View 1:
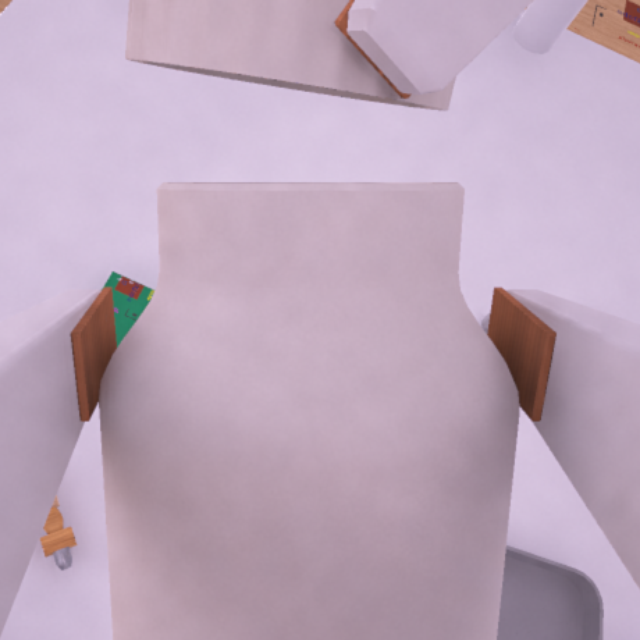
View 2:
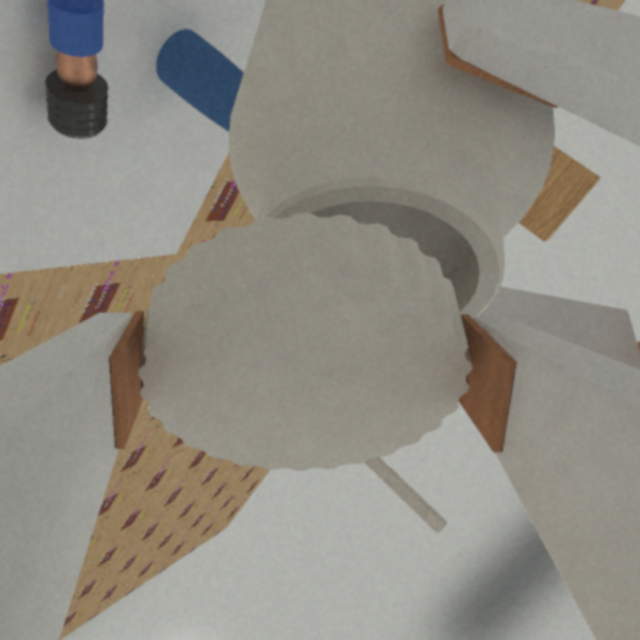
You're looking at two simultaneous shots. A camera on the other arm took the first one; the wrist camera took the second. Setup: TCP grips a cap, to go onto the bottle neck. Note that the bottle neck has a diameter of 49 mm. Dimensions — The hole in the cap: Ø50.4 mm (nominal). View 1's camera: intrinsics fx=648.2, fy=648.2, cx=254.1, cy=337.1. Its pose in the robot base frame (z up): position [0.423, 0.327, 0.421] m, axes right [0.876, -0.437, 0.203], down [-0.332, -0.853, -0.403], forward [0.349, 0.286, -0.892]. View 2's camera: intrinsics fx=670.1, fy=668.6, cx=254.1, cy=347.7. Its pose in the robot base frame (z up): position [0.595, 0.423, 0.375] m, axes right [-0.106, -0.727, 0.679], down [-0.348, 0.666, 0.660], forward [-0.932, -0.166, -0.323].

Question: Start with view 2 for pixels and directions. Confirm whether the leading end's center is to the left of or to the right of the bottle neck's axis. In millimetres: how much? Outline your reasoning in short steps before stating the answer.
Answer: Leading end at [300, 332], bottle neck at [371, 277]
Gap along the axis ≈ 16.4 mm
Pushed straight on, it lands at [311, 264]
Its miss has a component of 61.2 px to the left
Scale that way ≈ 5.14 px/mm
Offset = 61.2 / 5.14 = 11.9 mm
Answer: left, 11.9 mm
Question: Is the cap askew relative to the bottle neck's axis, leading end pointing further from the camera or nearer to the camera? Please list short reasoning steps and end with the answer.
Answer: Leading end at [300, 332]
10 mm back along its center line: [302, 376]
If it were straight, that would be at [292, 378]
The difference has a component of 2.7 px nearer to the camera
At about 2.99 px/mm, that's 2.7 / 2.99 = 0.9 mm
Its rear end leans asin(0.9 / 10) = 5° that way, so its leading end points further from the camera
Answer: further
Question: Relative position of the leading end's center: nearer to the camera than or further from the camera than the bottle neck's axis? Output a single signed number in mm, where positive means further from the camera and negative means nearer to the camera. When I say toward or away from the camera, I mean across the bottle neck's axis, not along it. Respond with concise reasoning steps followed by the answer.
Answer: View 2: leading end at [300, 332], bottle neck at [371, 277]
View 1: leading end at [286, 85], bottle neck at [308, 182]
Let g be the gap along the axis, d the offset away from view 2's camera, and s the offset to the right in view 2
s ≈ -11.9 mm
In view 2 it looks 11.0 mm out along the axis: 0.76 g + 0.65 d + 0.04 s = 11.0
In view 1 it looks -4.0 mm across the axis (right is positive): -0.89 d + 0.46 s = -4.0
Solving: g = 16.5 mm, d = -1.7 mm
Answer: -1.7
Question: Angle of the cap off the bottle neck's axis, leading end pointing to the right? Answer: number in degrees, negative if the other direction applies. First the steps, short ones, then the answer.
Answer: Leading end at [300, 332]
10 mm back along its center line: [302, 376]
If it were straight, that would be at [292, 378]
The difference has a component of 9.6 px to the right
At about 5.77 px/mm, that's 9.6 / 5.77 = 1.7 mm
Its rear end leans asin(1.7 / 10) = 10° that way, so its leading end points to the left
Answer: -10
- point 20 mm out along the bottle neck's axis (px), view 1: [310, 50]
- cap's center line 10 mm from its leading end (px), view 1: [296, 23]
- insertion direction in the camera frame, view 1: [0.00, 0.97, 0.24]
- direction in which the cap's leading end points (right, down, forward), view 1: [-0.15, 0.93, 0.35]
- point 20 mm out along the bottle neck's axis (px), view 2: [363, 362]
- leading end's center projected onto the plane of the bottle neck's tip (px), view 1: [285, 182]
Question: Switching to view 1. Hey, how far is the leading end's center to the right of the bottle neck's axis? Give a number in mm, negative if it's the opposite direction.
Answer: -3.8
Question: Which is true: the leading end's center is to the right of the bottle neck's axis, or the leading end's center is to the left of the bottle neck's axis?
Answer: left
